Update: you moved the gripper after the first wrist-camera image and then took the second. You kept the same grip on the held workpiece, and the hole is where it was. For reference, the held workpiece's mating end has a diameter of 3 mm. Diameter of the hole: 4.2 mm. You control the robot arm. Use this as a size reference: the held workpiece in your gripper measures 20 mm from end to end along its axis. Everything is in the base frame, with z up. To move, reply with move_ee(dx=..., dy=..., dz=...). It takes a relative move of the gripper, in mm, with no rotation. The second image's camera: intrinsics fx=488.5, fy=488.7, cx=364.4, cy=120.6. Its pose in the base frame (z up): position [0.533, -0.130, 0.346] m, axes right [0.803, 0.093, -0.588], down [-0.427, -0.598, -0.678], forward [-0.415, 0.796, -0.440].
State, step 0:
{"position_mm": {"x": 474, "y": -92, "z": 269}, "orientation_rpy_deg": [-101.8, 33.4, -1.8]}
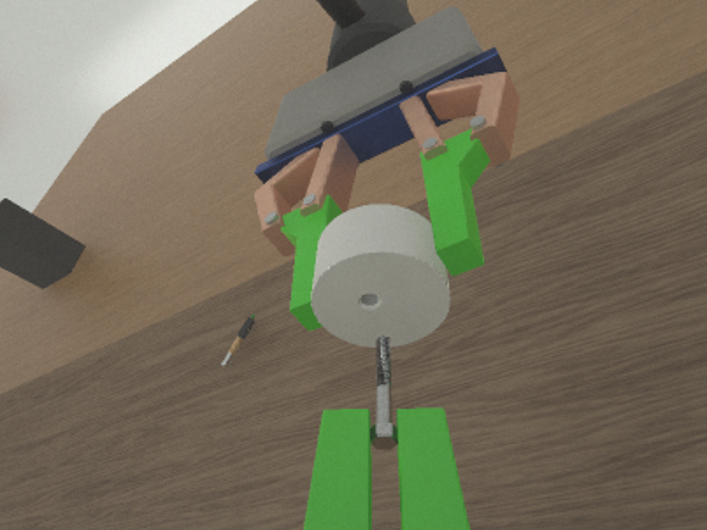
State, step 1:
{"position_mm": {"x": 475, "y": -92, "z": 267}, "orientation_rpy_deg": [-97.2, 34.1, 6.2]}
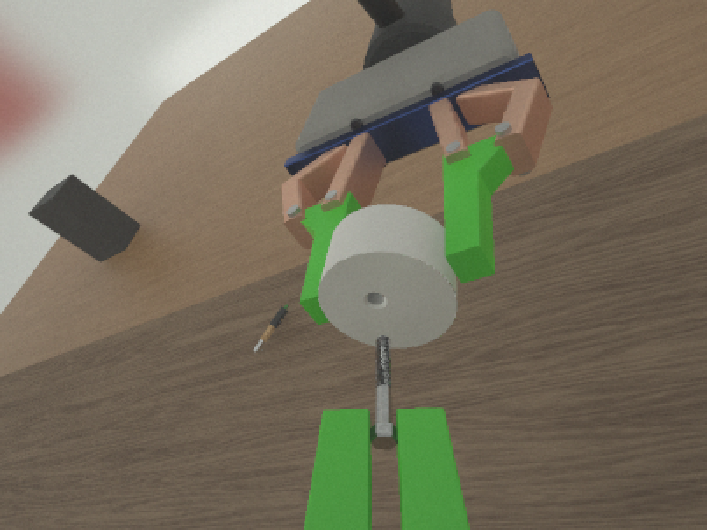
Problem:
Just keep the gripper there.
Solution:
move_ee(dx=0, dy=0, dz=0)
